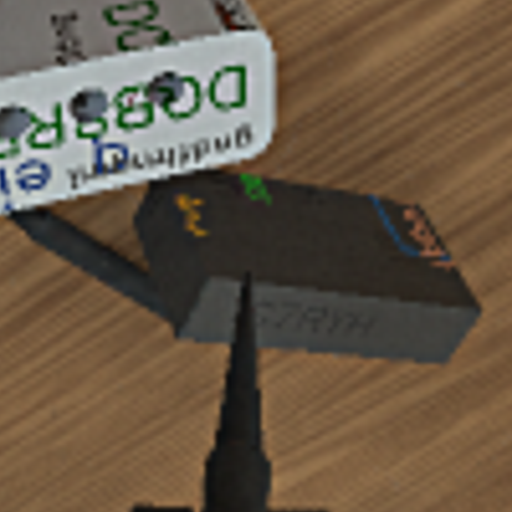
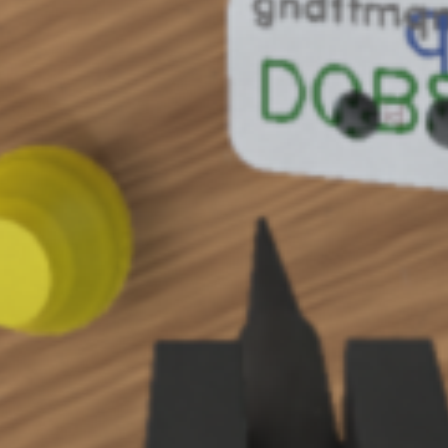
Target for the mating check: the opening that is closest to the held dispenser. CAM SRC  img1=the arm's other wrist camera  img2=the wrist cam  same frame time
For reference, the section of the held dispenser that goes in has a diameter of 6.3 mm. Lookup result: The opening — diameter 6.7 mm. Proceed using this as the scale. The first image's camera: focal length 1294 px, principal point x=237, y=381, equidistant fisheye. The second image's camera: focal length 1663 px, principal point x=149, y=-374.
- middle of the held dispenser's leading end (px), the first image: x=248, y=274
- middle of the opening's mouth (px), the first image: x=165, y=89
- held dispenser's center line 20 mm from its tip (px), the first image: x=241, y=386
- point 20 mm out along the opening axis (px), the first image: x=199, y=166
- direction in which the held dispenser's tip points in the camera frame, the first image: [0.04, -0.75, 0.66]
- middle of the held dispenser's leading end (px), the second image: x=261, y=222
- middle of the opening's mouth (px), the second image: x=356, y=115
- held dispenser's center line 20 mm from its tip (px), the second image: x=271, y=296
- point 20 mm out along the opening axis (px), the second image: x=318, y=157
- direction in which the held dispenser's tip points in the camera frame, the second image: [0.02, 0.00, 1.00]
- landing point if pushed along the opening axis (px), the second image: x=356, y=116
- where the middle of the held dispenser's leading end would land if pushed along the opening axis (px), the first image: x=165, y=88

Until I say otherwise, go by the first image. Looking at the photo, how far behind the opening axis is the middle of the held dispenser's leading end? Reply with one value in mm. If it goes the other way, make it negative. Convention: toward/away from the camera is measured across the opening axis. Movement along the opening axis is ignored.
-0.1

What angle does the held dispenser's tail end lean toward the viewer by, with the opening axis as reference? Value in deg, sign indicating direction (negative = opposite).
+6.6

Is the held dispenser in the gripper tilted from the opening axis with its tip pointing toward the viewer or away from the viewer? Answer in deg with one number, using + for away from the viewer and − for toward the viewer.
+6.6

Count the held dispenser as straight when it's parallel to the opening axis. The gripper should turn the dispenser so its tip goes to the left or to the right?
So the tip goes to the left.

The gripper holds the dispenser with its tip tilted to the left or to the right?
The tip is tilted to the right.
